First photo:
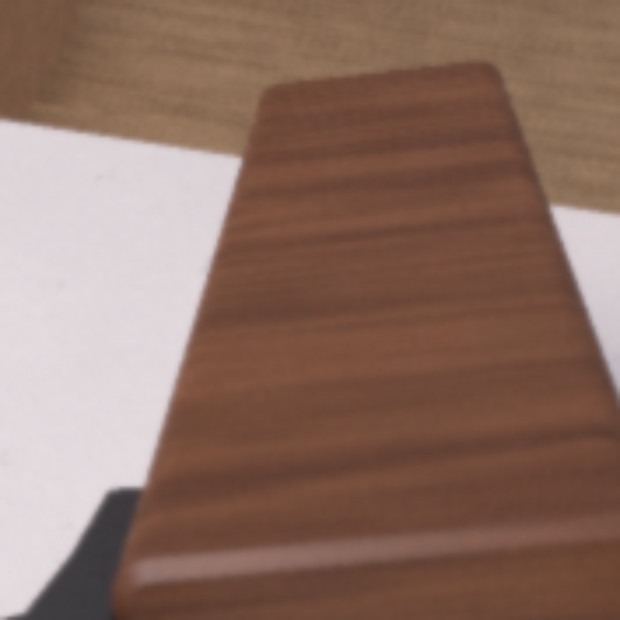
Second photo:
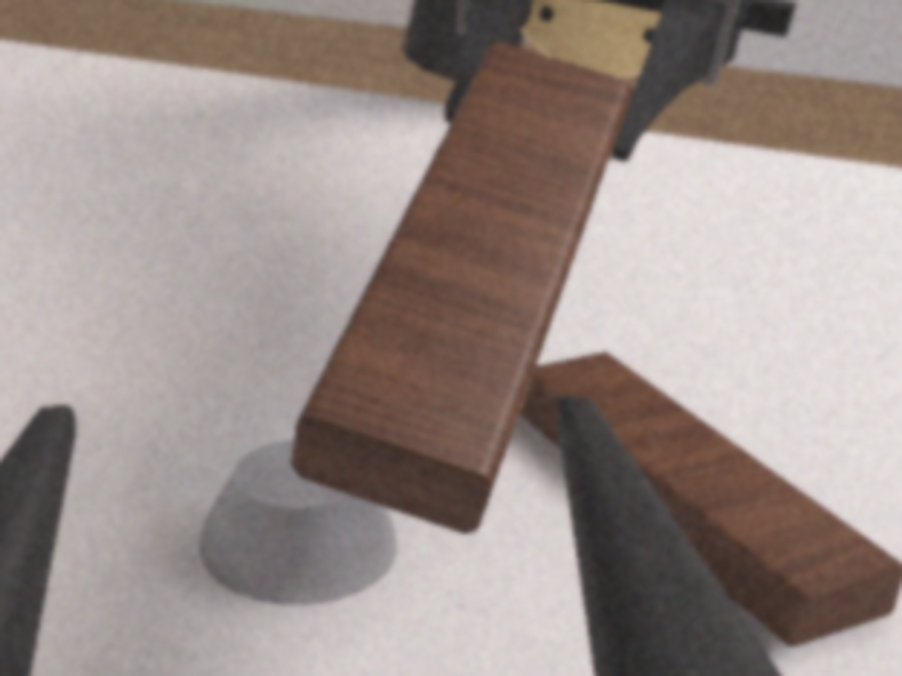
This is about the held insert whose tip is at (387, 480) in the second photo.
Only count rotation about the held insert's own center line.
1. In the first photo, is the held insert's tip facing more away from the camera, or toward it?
Away

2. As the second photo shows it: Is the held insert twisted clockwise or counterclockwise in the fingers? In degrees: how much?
Clockwise, 6°

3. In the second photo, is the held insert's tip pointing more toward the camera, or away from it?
Toward
